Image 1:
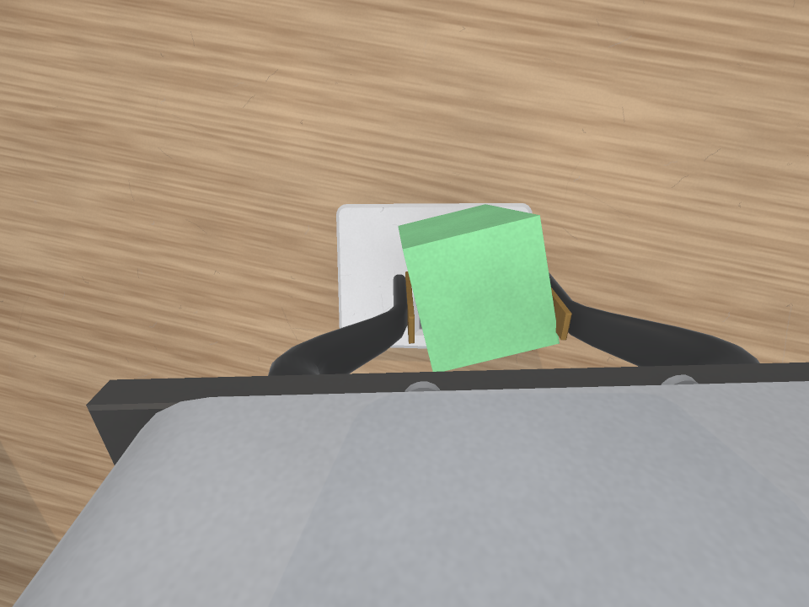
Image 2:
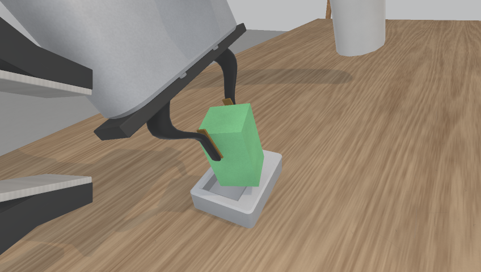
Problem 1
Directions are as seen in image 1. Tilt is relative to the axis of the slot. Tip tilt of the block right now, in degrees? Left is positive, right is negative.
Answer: +9°

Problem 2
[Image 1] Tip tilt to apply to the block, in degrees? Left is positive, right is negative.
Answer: -9°

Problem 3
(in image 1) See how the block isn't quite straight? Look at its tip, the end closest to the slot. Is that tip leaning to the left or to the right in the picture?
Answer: Left

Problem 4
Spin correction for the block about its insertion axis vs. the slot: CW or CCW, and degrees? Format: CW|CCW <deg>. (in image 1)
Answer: CW 13

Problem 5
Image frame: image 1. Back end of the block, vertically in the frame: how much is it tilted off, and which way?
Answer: 6°, down

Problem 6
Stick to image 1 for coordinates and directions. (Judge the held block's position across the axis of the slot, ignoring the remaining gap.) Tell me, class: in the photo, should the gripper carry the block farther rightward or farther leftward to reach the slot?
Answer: It should carry it farther rightward.

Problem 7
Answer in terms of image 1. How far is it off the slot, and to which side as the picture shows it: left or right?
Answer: 4.2 mm to the left

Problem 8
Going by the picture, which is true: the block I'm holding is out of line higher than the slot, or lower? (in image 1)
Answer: higher

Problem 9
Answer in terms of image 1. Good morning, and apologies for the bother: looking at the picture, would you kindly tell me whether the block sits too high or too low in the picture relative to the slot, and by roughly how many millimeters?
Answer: Too high, by 12.3 mm

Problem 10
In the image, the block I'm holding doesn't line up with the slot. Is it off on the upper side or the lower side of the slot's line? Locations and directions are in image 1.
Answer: upper

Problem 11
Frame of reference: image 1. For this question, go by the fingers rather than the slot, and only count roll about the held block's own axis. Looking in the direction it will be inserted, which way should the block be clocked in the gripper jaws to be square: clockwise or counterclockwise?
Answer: Clockwise

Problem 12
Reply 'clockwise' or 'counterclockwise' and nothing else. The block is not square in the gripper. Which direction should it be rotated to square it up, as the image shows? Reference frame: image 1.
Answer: clockwise

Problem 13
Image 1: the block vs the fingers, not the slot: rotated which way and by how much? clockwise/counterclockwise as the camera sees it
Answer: counterclockwise, 13°
